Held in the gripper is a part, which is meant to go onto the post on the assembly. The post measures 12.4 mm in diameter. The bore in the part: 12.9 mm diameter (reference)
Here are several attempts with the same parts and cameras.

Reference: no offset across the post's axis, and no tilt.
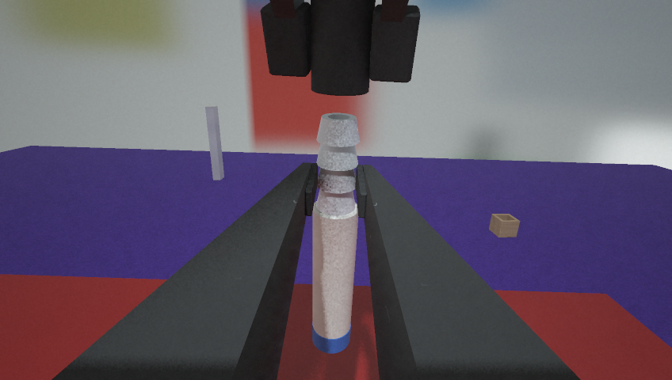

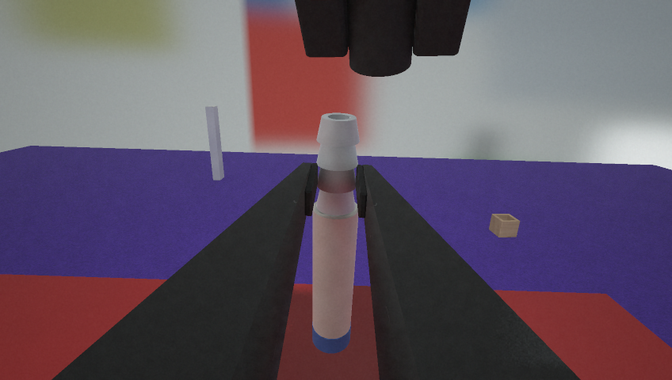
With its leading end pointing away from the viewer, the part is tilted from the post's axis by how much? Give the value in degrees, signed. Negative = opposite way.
17
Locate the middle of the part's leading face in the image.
x=380, y=64

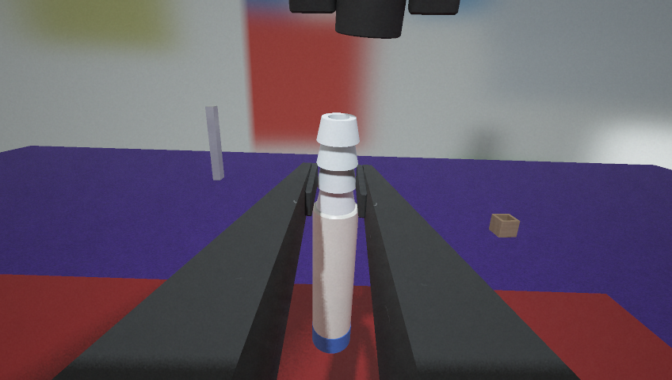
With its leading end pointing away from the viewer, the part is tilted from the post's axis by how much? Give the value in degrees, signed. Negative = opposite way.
5
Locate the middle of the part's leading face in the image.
x=367, y=33

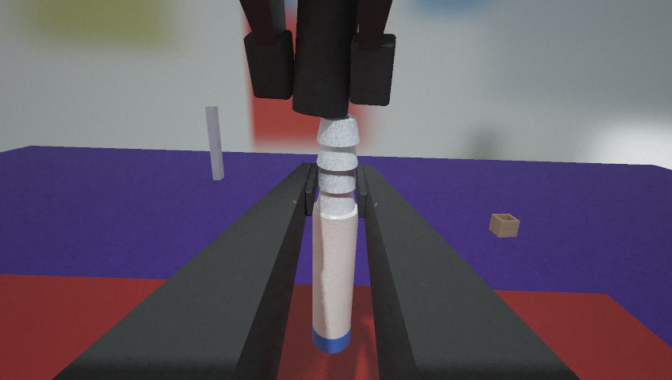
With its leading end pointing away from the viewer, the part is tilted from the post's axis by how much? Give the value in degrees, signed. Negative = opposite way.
-3
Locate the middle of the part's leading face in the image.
x=320, y=112

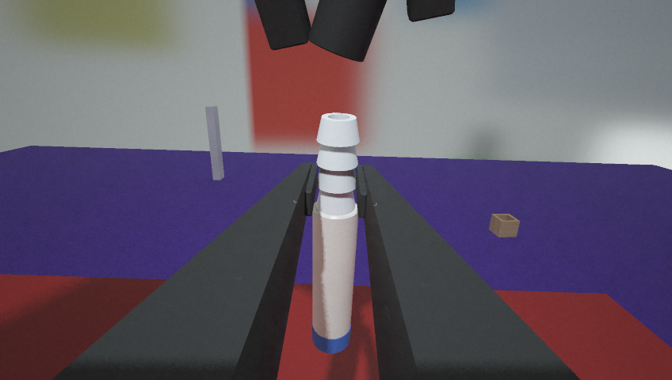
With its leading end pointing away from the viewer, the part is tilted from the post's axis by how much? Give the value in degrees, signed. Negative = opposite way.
4
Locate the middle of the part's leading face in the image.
x=336, y=50
